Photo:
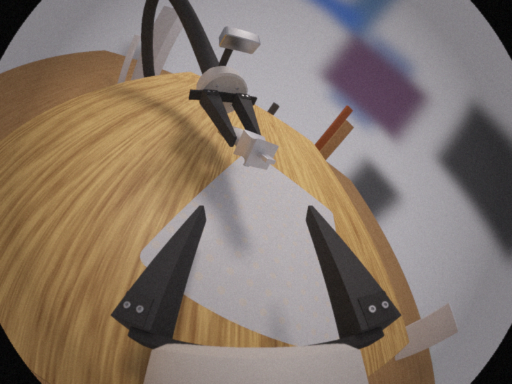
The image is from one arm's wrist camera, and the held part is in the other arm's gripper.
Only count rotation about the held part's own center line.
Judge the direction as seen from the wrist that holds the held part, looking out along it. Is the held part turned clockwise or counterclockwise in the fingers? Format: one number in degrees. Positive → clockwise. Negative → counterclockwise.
-15

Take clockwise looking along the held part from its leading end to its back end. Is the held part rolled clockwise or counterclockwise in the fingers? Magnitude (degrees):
clockwise, 15°

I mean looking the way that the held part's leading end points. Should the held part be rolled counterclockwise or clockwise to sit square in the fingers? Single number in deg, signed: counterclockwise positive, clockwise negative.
-15
